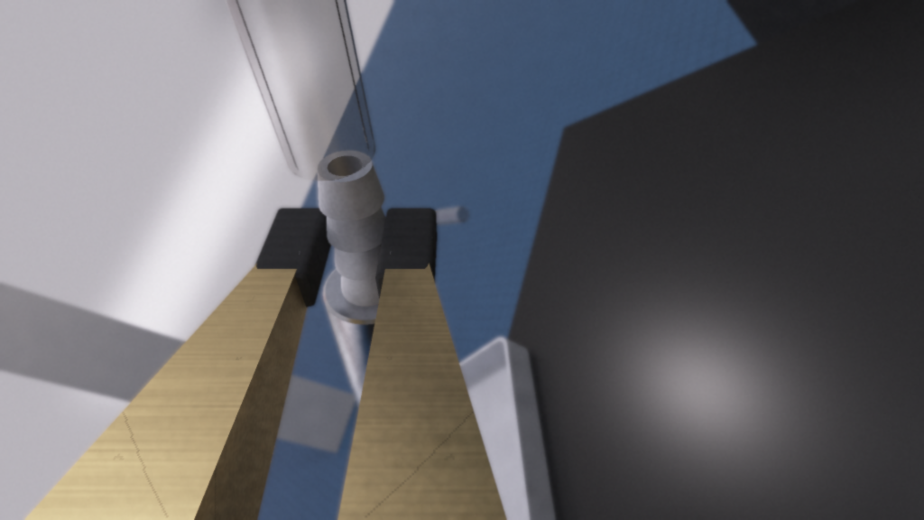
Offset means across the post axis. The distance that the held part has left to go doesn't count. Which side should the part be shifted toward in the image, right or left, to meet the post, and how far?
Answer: Right, 1.5 mm
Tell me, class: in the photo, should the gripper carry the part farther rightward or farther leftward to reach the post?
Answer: It should carry it farther rightward.
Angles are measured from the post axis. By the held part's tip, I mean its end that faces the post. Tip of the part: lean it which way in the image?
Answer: Left
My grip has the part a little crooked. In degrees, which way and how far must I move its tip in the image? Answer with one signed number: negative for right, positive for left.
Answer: 3°
